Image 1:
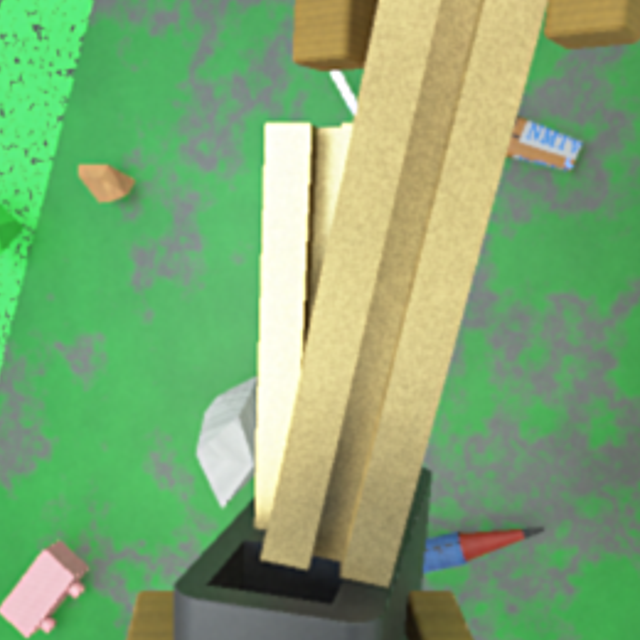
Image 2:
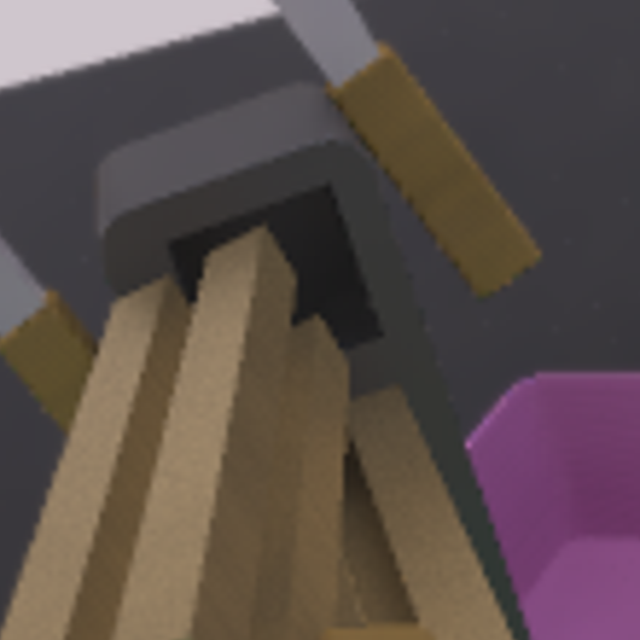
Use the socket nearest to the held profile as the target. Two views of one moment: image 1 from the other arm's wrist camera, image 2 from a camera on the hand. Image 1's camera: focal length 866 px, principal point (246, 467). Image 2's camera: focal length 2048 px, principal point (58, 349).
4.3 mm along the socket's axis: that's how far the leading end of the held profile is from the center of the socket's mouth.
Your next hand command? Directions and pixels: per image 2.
Swing the held profile's tail end 9.6° right, pivoting on its tip. Twist it 10.9° clockwise, as seen from its tail end. Shift the held profile 6.3 mm right and 2.2 mm to the near side. Then push it straight in.
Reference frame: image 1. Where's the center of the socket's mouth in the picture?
(284, 569)
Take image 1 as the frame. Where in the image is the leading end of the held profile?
(326, 546)
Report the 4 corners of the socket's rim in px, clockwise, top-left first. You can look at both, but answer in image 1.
(243, 540), (355, 555), (332, 604), (206, 585)
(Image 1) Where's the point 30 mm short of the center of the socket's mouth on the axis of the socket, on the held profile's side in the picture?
(291, 392)
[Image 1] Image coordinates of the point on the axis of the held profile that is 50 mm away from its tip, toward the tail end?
(399, 238)
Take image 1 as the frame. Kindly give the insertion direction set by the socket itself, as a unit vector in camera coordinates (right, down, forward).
[-0.02, 0.96, 0.30]
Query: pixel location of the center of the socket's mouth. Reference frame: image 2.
(275, 289)
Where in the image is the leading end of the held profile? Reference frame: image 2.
(232, 334)
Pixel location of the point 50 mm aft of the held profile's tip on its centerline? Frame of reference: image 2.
(192, 537)
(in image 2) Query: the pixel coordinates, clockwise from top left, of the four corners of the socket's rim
(165, 242), (330, 182), (384, 336), (222, 393)
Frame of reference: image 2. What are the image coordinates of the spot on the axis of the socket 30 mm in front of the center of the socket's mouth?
(305, 380)
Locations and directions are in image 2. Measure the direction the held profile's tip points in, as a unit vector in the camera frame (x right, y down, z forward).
[0.15, -0.39, 0.91]
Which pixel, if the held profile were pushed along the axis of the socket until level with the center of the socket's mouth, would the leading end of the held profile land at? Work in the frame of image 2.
(229, 321)
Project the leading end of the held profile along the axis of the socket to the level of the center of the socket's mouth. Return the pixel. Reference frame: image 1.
(324, 570)
